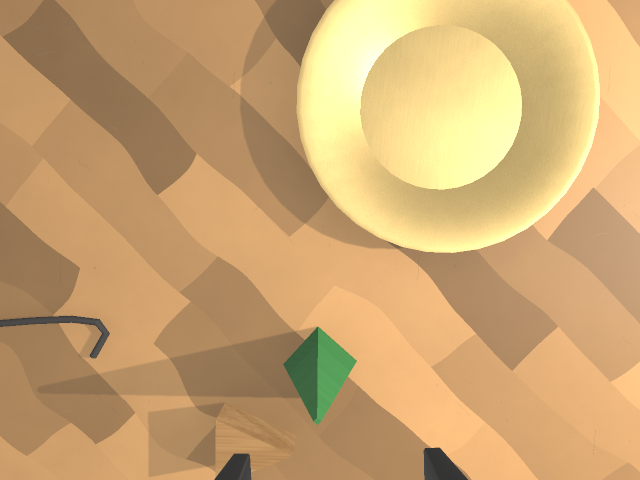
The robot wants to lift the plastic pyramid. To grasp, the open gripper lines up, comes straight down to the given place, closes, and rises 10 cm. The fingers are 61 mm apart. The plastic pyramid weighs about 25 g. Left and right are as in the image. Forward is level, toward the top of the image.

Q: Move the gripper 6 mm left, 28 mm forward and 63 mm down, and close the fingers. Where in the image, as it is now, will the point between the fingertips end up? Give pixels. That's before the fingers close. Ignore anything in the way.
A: [321, 335]

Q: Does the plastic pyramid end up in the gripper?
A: No.

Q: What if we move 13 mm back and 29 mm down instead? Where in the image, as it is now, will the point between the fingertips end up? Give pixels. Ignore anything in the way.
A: [335, 453]

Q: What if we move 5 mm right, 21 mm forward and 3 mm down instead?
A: [351, 406]

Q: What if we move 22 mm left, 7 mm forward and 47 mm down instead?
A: [287, 388]

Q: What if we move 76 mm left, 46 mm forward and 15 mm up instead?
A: [95, 351]

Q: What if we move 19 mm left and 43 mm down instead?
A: [293, 408]

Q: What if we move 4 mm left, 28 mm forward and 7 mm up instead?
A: [326, 398]
